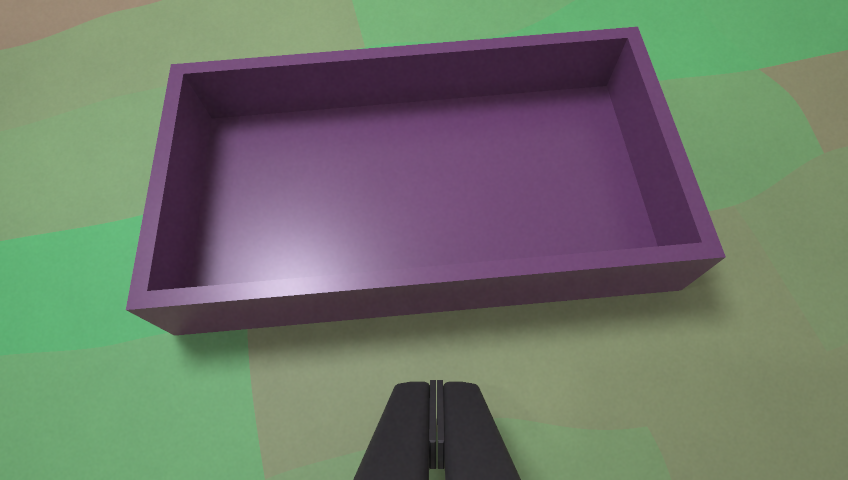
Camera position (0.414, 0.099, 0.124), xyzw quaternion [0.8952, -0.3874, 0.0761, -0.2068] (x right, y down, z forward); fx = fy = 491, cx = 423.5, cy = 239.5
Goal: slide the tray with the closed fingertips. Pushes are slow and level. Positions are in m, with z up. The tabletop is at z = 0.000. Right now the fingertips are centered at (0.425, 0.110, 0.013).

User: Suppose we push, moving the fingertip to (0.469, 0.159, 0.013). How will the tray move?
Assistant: It slides along with almost no turn.

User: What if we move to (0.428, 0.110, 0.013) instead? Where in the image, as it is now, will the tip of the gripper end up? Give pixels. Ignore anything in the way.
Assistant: (445, 382)
